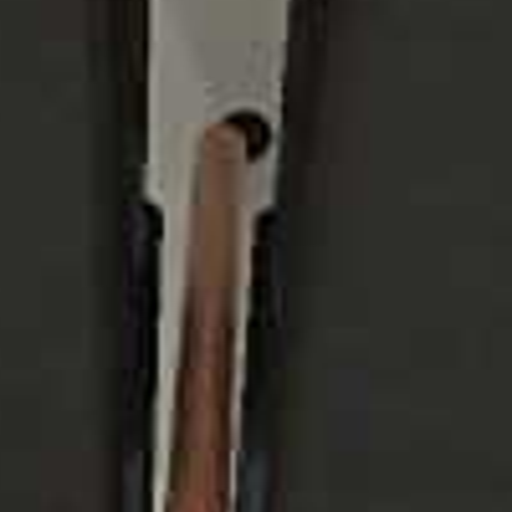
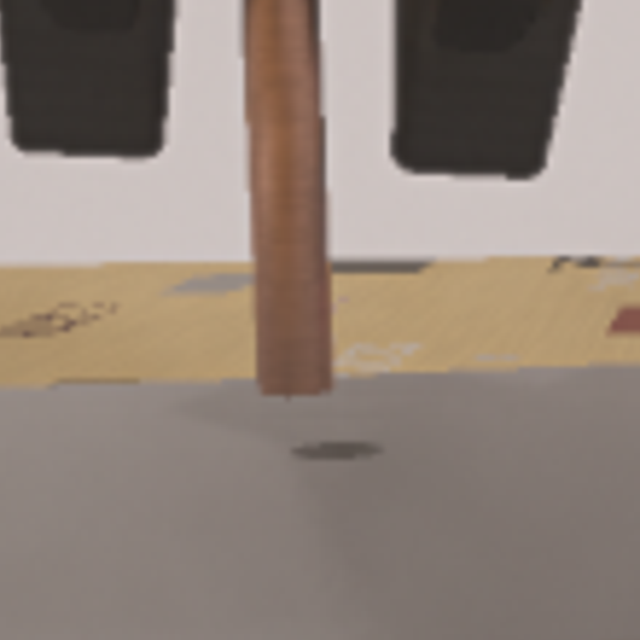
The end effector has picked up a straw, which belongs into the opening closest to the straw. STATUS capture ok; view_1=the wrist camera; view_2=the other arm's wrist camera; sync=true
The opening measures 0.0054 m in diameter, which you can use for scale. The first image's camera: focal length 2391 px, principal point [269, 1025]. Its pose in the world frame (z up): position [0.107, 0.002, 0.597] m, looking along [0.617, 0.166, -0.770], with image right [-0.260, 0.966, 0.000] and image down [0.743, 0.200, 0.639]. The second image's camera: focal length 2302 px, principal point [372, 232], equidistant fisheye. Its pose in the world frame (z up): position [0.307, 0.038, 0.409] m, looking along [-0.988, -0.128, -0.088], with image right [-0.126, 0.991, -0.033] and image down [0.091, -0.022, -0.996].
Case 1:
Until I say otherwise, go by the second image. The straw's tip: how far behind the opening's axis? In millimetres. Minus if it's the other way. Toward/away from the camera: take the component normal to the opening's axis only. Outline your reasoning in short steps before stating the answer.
The second image: tip at [296, 388], opening at [337, 450]
The first image: tip at [219, 148], opening at [245, 140]
Let g be the gap along the axis, d the offset away from the second image's camera, and s the offset to the right in the second image
s ≈ -2.2 mm
In the second image it looks 3.6 mm out along the axis: 0.98 g + 0.18 d = 3.6
In the first image it looks 0.7 mm out along the axis: 0.33 g - 0.94 d + 0.07 s = 0.7
Solving: g = 3.6 mm, d = 0.4 mm
=> 0.4
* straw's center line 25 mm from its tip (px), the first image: [211, 278]
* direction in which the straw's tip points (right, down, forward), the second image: [0.04, 0.99, 0.14]
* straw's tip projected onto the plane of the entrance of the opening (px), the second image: [298, 451]
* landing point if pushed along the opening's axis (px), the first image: [220, 134]
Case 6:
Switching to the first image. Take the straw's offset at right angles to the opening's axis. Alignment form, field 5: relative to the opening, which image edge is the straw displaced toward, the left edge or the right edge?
Left edge
